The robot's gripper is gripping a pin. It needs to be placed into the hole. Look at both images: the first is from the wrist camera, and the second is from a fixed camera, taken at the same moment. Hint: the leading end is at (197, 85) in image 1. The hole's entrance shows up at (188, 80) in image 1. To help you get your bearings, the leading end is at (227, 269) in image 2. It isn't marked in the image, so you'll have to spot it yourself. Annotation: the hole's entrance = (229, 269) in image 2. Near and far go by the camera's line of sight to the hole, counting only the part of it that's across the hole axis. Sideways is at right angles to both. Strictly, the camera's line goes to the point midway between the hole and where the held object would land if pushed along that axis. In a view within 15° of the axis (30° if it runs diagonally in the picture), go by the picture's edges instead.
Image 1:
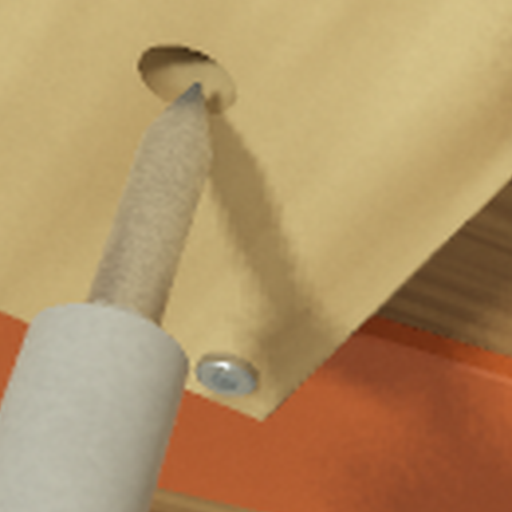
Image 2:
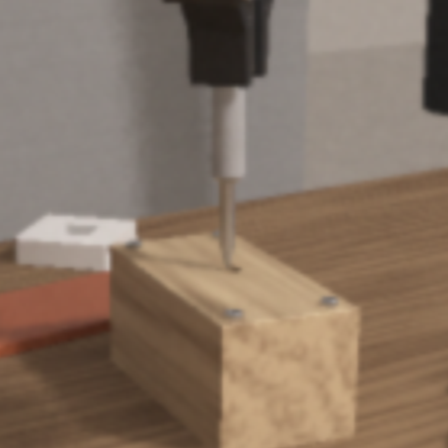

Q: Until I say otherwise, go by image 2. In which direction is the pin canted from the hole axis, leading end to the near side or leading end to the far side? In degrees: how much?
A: 0 deg
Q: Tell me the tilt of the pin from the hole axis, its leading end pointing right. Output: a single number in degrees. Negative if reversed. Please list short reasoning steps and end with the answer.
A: Leading end at (227, 269)
30 mm back along its center line: (227, 156)
If it were straight, that would be at (228, 156)
The difference has a component of 0.4 px left
At about 3.89 px/mm, that's 0.4 / 3.89 = 0.1 mm
Its back end leans asin(0.1 / 30) = 0° that way
=> 0
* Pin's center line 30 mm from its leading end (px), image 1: (93, 405)
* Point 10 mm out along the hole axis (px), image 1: (156, 176)
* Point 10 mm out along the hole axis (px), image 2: (229, 232)
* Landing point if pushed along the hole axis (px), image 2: (227, 269)
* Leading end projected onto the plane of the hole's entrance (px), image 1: (198, 84)
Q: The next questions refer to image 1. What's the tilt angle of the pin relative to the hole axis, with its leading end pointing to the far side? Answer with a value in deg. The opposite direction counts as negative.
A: 0
